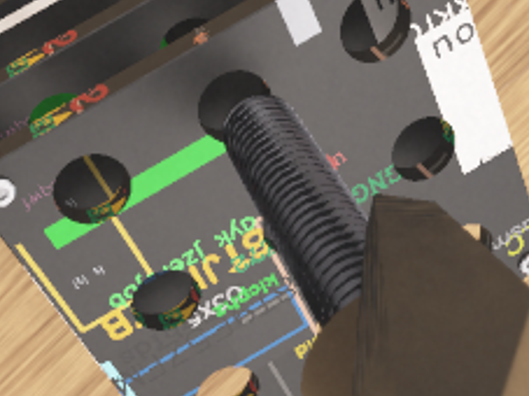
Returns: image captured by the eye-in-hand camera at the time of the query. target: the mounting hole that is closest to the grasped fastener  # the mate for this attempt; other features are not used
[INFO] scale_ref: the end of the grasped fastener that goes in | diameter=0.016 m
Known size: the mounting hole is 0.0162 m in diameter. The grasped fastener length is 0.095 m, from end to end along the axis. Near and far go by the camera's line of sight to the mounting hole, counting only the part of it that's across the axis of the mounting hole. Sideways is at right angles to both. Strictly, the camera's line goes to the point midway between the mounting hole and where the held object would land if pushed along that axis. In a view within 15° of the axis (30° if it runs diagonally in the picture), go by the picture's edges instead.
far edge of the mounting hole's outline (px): (255, 134)
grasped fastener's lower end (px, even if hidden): (259, 129)

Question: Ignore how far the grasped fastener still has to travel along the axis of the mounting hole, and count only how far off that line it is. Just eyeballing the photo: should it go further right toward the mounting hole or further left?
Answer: It should go further left.
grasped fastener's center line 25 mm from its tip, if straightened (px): (304, 187)
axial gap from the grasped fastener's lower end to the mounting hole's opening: 11.9 mm
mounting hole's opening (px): (235, 107)

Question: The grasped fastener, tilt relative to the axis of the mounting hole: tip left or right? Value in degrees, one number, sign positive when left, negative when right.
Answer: -3.1

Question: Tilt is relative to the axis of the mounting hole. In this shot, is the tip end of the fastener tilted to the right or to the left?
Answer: It's tilted to the right.

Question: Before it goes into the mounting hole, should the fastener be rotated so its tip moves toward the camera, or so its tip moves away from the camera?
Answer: It should be rotated so its tip moves toward the camera.

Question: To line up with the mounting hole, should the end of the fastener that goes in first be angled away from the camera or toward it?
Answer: toward
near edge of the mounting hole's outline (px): (214, 79)
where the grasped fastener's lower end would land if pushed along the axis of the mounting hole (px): (240, 105)
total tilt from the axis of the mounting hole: 4.1°
